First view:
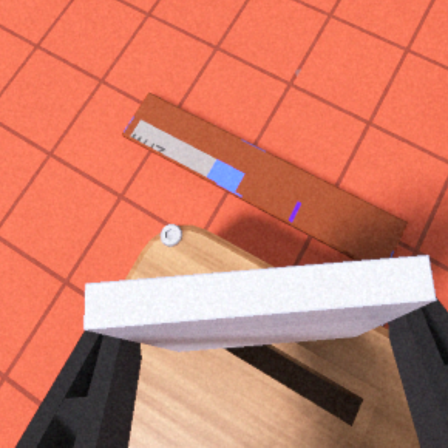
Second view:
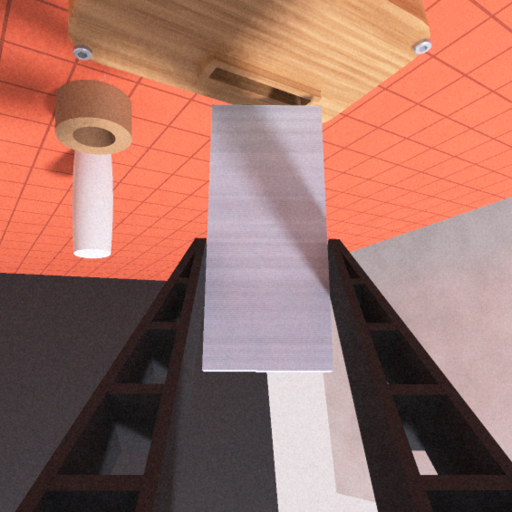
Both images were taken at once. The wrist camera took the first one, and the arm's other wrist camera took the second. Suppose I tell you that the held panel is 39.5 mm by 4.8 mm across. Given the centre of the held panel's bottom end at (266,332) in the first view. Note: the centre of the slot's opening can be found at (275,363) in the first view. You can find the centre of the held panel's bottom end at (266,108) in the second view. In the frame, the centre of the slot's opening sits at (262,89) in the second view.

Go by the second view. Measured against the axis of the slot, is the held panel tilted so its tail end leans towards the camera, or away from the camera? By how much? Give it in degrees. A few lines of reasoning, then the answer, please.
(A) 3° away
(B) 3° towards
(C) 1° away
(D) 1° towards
Tip at (266,108)
50 mm back along its center line: (267,237)
If it were straight, that would be at (279,239)
The difference has a component of 2.5 px towards the camera
At about 0.84 px/mm, that's 2.5 / 0.84 = 3.0 mm
Its tail end leans asin(3.0 / 50) = 3° that way, so its tip points away from the camera
Answer: B
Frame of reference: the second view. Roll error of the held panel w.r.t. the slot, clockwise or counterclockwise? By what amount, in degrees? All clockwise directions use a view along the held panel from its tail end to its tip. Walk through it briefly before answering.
Across its tip, its midline runs from (212,108) to (320,109)
Matched to the slot, that would run from (219,89) to (307,126)
So it's rolled about 33° counterclockwise
Answer: counterclockwise, 33°
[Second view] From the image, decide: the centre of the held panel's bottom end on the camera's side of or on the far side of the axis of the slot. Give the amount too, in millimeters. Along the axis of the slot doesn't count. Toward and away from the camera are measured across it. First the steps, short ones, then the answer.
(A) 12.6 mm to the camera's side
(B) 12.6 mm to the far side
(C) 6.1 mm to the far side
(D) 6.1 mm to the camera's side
Tip at (266,108), slot at (262,89)
Gap along the axis ≈ 3.8 mm
Pushed straight in, it lands at (265,99)
Its miss has a component of 10.1 px away from the camera
Scale that way ≈ 1.66 px/mm
Offset = 10.1 / 1.66 = 6.1 mm
Answer: C
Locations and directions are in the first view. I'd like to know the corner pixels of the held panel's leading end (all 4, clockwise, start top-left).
(177,328), (352,313), (355,337), (178,352)
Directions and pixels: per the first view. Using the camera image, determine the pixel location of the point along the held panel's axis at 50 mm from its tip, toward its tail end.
(263,317)
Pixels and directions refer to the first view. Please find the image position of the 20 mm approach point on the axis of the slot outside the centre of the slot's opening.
(266,356)
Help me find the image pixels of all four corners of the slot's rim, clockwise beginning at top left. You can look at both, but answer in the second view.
(216,67), (311,100), (301,108), (208,77)
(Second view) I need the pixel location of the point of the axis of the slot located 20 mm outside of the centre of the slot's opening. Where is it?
(267,140)
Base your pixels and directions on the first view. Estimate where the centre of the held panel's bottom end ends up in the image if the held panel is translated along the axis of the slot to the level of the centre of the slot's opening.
(267,334)
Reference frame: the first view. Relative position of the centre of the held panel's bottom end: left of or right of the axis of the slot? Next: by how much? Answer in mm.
left, 1.7 mm
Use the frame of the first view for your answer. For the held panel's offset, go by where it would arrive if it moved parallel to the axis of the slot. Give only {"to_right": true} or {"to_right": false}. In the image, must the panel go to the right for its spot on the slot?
{"to_right": true}
